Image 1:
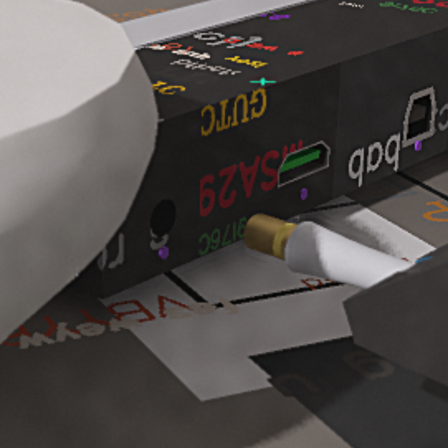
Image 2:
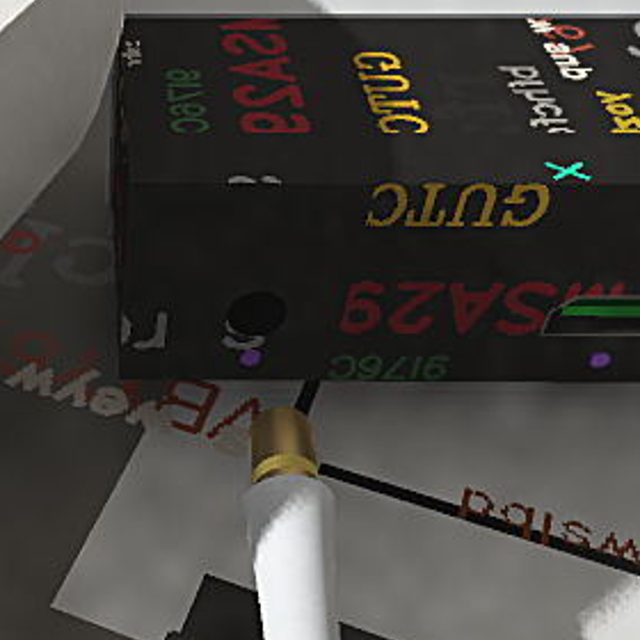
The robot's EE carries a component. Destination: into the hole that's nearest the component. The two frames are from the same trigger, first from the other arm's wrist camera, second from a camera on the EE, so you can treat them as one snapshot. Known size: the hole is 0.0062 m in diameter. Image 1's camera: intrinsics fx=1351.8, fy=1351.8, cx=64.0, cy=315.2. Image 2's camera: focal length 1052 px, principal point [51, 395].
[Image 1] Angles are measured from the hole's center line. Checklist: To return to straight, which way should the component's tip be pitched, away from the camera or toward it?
The tip should be pitched 3° toward the camera.
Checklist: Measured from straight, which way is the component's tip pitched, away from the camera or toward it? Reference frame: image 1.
The tip is pitched 3° away from the camera.
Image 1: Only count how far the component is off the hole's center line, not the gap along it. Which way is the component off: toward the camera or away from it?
Toward the camera, 1.7 mm.
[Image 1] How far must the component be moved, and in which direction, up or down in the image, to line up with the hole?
2.3 mm down
